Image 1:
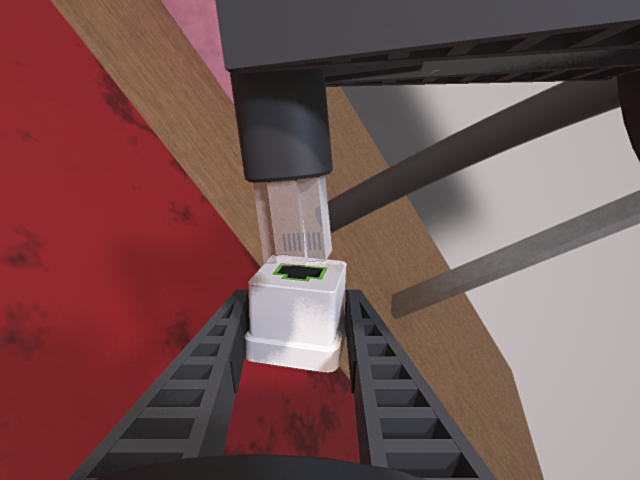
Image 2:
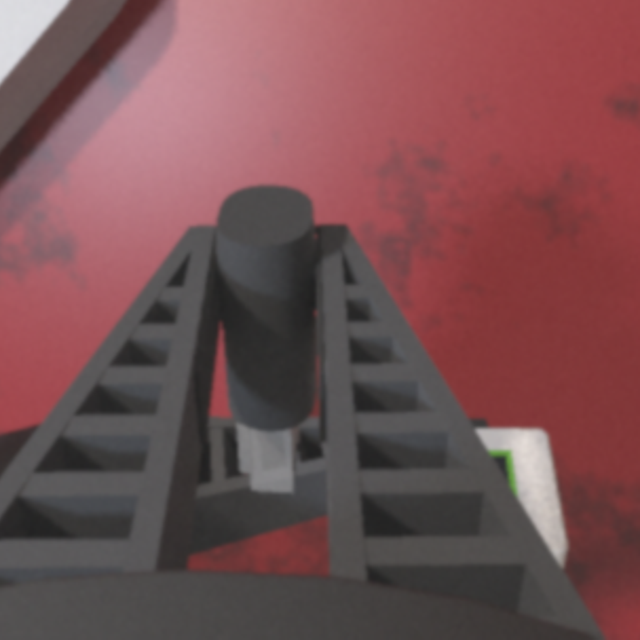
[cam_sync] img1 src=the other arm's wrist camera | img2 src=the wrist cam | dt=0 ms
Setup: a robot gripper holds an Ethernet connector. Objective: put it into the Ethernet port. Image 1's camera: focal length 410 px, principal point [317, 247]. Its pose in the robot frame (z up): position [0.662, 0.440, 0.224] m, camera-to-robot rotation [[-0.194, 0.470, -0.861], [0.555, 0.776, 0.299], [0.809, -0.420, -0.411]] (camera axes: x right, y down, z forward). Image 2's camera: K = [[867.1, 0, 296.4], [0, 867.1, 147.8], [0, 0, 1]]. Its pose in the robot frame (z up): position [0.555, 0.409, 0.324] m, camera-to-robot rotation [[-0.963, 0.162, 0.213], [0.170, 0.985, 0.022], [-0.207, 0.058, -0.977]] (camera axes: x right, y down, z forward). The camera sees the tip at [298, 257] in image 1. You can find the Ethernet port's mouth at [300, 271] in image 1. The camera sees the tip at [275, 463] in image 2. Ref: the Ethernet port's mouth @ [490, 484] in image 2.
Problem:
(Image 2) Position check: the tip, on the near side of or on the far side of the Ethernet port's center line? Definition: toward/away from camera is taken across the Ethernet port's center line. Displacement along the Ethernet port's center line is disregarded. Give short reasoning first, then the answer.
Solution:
Image 2: tip at [275, 463], Ethernet port at [490, 484]
Image 1: tip at [298, 257], Ethernet port at [300, 271]
Let g be the gap along the axis, d the offset away from image 2's camera, and s the offset to the right in image 2
s ≈ -36.2 mm
In image 2 it looks -2.2 mm out along the axis: 0.53 g + 0.83 d + 0.17 s = -2.2
In image 1 it looks 2.5 mm out along the axis: 0.93 g + 0.07 d + 0.37 s = 2.5
Solving: g = 17.6 mm, d = -6.5 mm
Answer: near side

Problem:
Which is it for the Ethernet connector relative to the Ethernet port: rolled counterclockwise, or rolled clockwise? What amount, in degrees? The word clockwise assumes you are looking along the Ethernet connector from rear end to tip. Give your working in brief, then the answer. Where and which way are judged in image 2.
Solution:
Across its tip, its midline runs from [249, 461] to [302, 464]
Matched to the Ethernet port, that would run from [249, 461] to [302, 464]
So it's rolled about 0°
Answer: 0°

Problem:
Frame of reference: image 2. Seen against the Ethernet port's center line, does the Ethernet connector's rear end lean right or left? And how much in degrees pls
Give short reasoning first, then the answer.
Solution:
Tip at [275, 463]
30 mm back along its center line: [269, 320]
If it were straight, that would be at [254, 341]
The difference has a component of 13.2 px right
At about 6.85 px/mm, that's 13.2 / 6.85 = 1.9 mm
Its rear end leans asin(1.9 / 30) = 4° that way, so its tip points left
Answer: right, 4°

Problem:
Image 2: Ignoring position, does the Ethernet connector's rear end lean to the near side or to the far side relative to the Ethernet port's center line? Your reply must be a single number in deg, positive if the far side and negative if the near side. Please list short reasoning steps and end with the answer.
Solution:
Tip at [275, 463]
30 mm back along its center line: [269, 320]
If it were straight, that would be at [254, 341]
The difference has a component of 22.8 px to the far side
At about 5.34 px/mm, that's 22.8 / 5.34 = 4.3 mm
Its rear end leans asin(4.3 / 30) = 8° that way, so its tip points to the near side
Answer: 8

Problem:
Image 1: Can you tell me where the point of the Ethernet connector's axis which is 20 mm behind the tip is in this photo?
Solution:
[286, 148]

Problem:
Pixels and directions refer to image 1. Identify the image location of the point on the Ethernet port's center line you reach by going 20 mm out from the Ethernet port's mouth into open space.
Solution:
[301, 202]

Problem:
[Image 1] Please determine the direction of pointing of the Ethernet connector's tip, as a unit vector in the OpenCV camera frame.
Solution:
[0.10, 0.97, 0.24]

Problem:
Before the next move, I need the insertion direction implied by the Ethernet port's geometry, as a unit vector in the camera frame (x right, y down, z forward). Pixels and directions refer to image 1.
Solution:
[-0.03, 0.95, 0.32]

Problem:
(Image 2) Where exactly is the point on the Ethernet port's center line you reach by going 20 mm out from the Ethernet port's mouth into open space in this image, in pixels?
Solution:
[495, 416]

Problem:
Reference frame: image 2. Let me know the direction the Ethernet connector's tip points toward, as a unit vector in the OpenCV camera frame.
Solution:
[0.02, 0.88, 0.48]

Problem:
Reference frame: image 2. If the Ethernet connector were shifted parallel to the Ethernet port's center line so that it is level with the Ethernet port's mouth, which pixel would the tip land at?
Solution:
[286, 521]

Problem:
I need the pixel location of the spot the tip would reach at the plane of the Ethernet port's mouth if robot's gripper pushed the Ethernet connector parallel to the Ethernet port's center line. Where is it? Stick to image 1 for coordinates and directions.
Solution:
[297, 340]

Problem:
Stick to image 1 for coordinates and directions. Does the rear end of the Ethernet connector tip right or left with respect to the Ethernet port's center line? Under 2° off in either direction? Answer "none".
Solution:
left

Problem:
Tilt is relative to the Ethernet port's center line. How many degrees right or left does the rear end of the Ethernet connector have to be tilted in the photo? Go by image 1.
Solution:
7° right.

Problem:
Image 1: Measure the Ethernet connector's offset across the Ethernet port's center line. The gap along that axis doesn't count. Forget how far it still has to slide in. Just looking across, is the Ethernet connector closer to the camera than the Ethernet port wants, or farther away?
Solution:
closer

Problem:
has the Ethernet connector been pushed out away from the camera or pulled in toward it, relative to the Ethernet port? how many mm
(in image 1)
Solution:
pulled in toward the camera, 36.8 mm
